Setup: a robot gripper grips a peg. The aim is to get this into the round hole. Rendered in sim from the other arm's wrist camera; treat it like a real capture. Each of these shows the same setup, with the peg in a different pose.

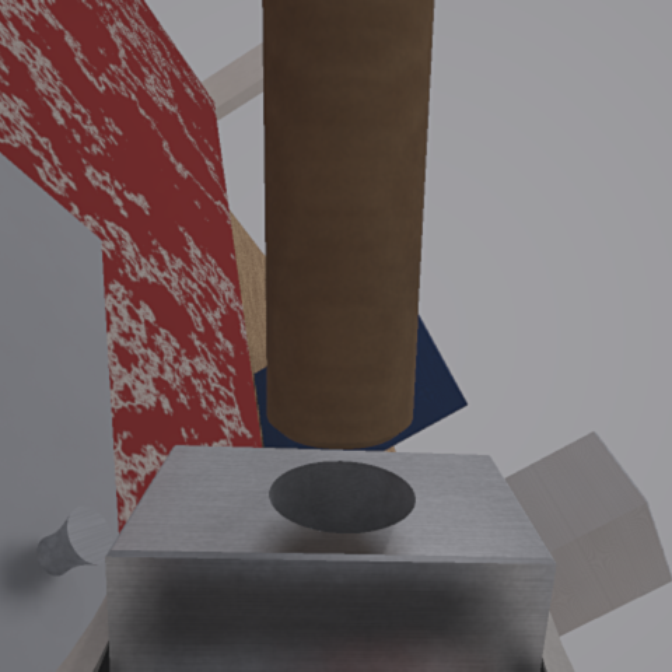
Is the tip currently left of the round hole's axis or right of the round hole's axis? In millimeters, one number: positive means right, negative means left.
-1
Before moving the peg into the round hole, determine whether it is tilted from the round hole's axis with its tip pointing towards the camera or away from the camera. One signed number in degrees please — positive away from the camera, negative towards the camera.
+1
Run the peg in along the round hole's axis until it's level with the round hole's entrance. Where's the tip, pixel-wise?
[336, 485]

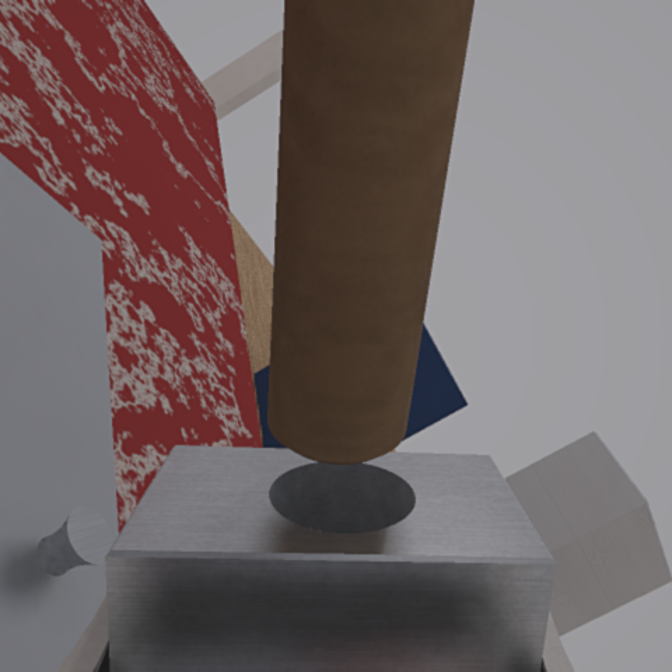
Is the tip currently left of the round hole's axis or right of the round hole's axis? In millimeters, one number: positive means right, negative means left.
-2
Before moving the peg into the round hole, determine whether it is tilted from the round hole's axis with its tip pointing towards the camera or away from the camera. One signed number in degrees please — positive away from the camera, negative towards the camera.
+12
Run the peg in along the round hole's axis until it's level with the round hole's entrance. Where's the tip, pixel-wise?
[334, 474]
